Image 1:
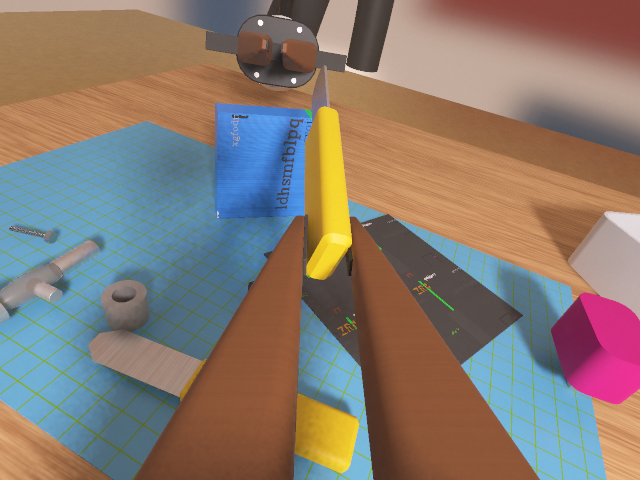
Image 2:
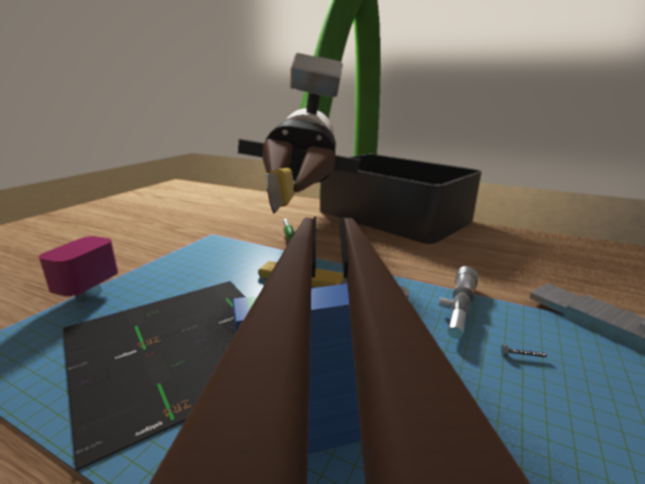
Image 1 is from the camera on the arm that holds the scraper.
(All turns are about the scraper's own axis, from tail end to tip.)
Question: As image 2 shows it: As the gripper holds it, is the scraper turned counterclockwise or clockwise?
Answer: counterclockwise

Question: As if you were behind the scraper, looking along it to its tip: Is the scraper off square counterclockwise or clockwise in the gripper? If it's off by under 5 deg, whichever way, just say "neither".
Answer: clockwise
